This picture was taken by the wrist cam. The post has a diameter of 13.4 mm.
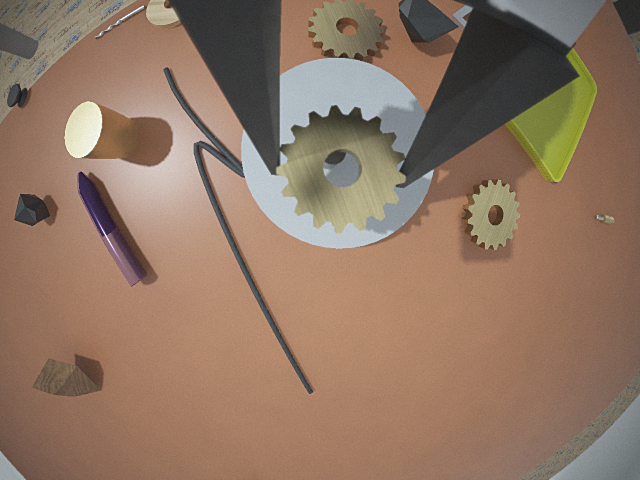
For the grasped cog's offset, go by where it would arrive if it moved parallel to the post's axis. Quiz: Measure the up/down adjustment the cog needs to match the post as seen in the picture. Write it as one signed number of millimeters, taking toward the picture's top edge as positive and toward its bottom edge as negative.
+9.9 mm
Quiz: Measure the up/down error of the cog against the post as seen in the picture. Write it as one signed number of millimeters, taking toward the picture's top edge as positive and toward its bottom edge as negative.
-9.9 mm
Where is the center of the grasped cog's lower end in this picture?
[340, 169]
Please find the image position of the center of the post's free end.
[332, 151]
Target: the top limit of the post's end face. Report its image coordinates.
[332, 138]
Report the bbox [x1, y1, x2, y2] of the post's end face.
[319, 138, 346, 164]
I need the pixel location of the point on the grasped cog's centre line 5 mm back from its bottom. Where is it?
[341, 168]
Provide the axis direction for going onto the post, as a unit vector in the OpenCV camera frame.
[-0.05, -0.18, 0.98]
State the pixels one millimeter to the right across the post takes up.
2.0
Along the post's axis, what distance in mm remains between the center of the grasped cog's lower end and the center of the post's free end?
Unclear when looking along the axis: roughly 9 to 25 mm. A side view would settle it.
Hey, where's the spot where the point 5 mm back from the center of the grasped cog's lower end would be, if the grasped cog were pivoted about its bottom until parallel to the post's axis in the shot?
[342, 168]
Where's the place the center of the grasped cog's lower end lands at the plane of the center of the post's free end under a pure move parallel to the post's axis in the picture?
[337, 171]
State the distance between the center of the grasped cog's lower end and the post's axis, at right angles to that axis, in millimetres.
10.2
